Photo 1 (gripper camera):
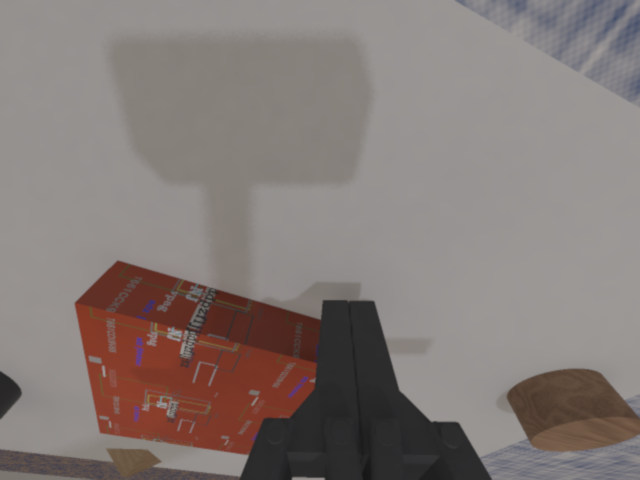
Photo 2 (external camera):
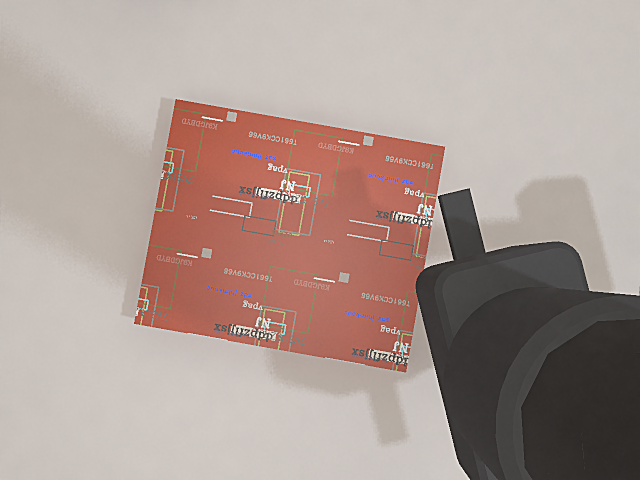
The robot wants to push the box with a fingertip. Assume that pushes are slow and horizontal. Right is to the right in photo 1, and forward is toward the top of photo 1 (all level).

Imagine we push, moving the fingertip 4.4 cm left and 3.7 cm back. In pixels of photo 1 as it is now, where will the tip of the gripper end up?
[251, 365]

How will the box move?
It slides along with almost no turn.
